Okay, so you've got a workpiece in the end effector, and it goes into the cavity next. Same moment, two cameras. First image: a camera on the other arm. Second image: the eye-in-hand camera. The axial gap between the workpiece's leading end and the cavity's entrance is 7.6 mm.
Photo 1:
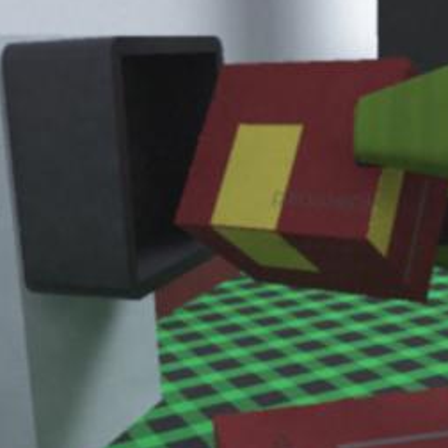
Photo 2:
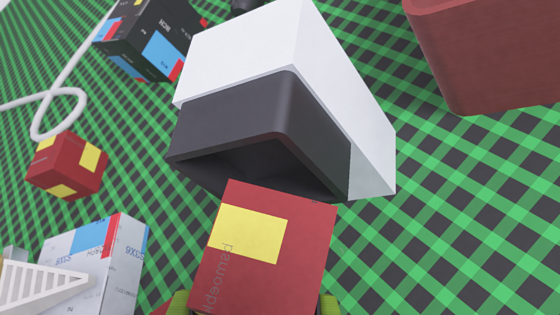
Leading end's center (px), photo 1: (240, 178)
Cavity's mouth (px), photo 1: (181, 156)
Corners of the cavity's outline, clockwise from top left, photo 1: (120, 54), (217, 51), (227, 234), (138, 283)
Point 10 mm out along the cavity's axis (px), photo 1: (237, 156)
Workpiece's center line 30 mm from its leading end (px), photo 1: (412, 187)
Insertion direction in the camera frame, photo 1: [-0.92, -0.03, 0.39]
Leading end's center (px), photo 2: (281, 210)
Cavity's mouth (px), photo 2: (258, 180)
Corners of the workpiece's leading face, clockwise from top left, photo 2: (229, 178), (338, 206), (325, 236), (237, 212)
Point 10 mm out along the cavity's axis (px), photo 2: (252, 213)
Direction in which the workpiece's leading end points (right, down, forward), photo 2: [0.26, -0.87, 0.41]
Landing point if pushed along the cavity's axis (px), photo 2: (285, 185)
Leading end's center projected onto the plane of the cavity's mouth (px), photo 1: (198, 178)

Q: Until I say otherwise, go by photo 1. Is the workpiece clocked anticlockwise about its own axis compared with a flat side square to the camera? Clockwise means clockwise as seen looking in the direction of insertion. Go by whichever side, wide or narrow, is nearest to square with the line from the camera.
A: No

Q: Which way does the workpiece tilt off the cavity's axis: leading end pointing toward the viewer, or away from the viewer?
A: Away

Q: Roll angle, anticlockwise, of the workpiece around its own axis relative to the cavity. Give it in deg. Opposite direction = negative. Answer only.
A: -34

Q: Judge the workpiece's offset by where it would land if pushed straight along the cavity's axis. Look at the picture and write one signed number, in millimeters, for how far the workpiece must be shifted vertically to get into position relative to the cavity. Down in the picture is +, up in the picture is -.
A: -4 mm

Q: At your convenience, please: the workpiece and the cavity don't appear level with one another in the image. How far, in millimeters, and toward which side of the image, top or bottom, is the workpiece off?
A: Toward the bottom, 4 mm

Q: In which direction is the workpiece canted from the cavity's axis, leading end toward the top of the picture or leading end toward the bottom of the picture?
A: Up

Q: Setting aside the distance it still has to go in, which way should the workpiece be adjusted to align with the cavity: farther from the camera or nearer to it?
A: Nearer

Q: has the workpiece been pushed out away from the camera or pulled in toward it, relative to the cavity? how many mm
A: pushed out away from the camera, 7 mm

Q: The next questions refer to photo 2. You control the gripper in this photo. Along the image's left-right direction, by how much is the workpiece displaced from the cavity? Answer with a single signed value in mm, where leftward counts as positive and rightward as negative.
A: -8 mm

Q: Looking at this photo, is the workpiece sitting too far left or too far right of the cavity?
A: It's sitting too far right.
